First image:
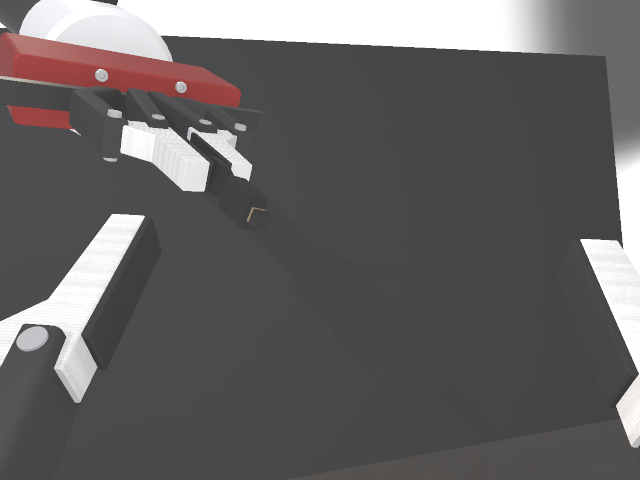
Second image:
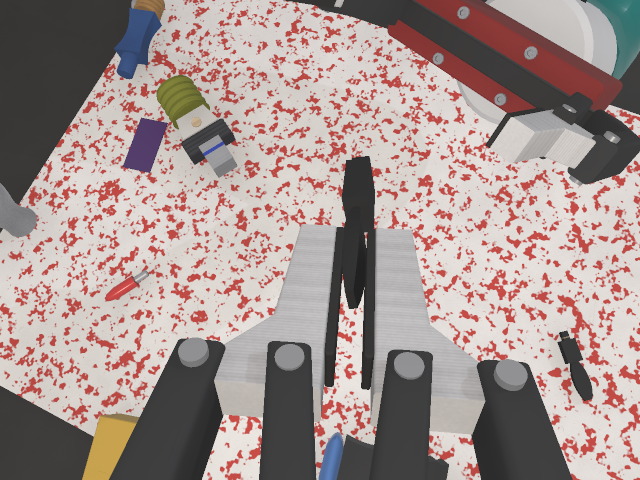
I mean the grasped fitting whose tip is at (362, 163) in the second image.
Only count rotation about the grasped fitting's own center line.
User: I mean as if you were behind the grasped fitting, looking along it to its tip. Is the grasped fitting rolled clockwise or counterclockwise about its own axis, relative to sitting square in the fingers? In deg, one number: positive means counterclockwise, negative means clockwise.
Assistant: 10.8
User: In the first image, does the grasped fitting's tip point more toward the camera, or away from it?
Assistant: toward
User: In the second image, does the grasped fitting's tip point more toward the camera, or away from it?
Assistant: away
